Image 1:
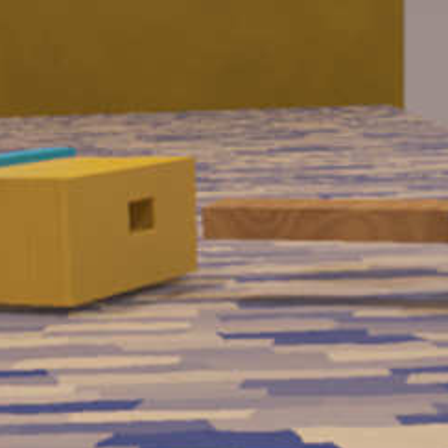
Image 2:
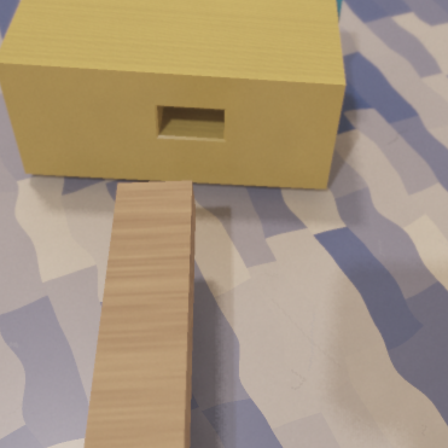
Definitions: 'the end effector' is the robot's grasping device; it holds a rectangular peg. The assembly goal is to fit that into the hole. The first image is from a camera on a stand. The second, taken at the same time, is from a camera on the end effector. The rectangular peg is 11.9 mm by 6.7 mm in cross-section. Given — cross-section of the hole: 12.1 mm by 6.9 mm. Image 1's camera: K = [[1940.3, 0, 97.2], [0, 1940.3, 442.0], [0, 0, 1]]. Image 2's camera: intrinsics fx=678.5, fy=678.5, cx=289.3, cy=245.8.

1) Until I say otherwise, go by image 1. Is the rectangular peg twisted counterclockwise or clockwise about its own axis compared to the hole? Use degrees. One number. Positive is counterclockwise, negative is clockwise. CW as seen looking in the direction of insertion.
4
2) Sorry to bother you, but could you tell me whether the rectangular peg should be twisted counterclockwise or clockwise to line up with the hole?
Clockwise
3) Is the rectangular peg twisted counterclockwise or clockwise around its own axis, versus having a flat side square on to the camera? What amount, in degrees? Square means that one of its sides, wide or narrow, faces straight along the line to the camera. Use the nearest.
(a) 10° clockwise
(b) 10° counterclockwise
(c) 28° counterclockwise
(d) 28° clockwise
b
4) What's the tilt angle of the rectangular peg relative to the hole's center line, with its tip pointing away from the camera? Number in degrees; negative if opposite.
-3
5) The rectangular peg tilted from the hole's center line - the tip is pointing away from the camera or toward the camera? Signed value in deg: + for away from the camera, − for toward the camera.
-3
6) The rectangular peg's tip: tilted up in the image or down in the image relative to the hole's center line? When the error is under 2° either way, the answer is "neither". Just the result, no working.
neither
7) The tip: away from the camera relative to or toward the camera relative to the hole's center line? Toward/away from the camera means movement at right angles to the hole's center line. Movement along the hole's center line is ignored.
Toward
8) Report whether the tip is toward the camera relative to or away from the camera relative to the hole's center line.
Toward
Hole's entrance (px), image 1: (142, 216)
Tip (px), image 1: (212, 218)
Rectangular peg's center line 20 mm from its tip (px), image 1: (302, 219)
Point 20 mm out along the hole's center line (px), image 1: (227, 217)
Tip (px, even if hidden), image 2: (157, 194)
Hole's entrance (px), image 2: (191, 124)
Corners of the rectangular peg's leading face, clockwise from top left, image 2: (121, 183), (189, 180), (192, 204), (127, 207)
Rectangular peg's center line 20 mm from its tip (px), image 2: (150, 292)
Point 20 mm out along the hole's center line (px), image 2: (182, 203)
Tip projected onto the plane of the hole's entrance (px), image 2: (168, 121)
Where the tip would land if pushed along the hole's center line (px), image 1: (133, 217)
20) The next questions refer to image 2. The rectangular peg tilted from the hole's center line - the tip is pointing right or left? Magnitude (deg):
Left, 3°
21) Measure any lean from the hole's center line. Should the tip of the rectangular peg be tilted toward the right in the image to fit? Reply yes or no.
yes
